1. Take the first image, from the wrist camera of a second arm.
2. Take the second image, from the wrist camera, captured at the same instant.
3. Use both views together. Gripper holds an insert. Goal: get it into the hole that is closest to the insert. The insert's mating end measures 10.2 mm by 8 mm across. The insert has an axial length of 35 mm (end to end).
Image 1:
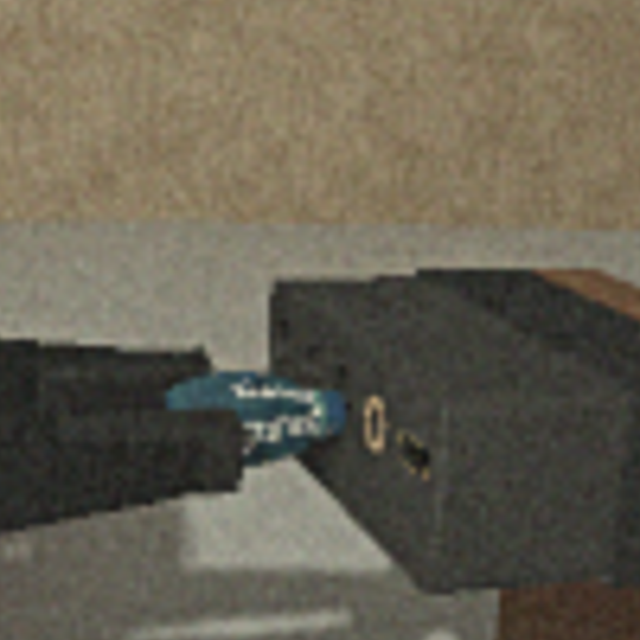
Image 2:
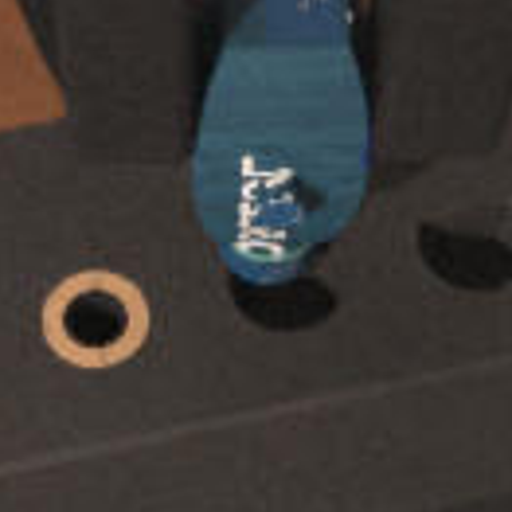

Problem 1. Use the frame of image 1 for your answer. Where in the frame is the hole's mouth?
(341, 394)
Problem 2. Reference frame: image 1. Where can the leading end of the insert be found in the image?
(336, 413)
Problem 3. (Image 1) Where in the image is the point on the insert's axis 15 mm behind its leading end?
(267, 417)
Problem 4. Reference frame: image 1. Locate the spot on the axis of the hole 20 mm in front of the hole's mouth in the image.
(247, 398)
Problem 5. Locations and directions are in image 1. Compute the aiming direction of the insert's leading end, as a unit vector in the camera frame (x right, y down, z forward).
[0.96, -0.06, 0.29]
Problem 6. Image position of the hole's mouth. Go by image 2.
(287, 278)
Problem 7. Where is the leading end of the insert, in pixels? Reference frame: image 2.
(268, 242)
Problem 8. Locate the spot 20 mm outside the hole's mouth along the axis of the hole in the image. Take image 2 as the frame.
(301, 159)
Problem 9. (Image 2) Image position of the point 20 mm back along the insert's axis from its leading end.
(277, 118)
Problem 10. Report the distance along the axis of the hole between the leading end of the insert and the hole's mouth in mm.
1.1 mm
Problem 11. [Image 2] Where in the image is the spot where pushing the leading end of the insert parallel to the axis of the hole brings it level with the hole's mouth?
(268, 248)
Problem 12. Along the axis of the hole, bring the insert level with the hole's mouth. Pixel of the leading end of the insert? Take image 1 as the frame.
(341, 413)
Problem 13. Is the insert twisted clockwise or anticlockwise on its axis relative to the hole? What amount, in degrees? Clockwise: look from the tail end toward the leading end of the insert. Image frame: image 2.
Clockwise, 12°
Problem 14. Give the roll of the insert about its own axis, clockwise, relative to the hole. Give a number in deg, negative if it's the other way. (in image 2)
12
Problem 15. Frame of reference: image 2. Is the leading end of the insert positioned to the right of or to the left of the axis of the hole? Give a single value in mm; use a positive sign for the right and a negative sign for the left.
-2.2
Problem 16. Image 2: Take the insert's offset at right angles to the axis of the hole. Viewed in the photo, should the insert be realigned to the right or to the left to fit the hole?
Right
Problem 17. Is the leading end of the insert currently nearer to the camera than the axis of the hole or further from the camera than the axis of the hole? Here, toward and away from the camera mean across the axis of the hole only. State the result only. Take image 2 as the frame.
Further
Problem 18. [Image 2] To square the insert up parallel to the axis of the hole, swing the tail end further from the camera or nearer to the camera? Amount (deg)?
0°
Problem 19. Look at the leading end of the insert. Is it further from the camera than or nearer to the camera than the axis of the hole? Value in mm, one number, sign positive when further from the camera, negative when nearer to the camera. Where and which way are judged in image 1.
0.1
